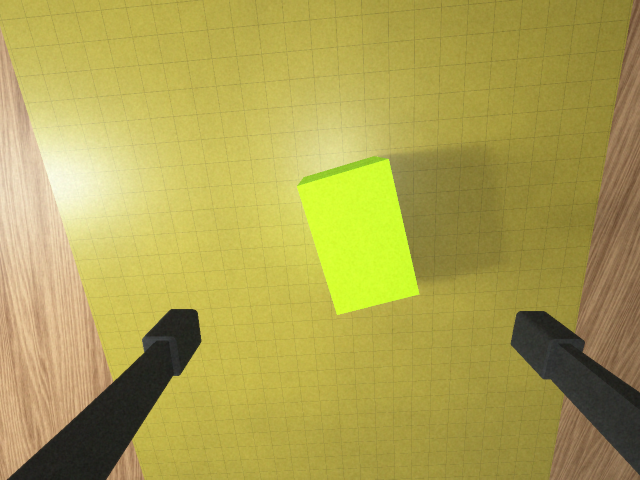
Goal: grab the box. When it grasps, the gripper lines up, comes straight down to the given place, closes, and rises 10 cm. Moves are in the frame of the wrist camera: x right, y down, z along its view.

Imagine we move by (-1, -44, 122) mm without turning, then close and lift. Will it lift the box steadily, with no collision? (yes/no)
yes
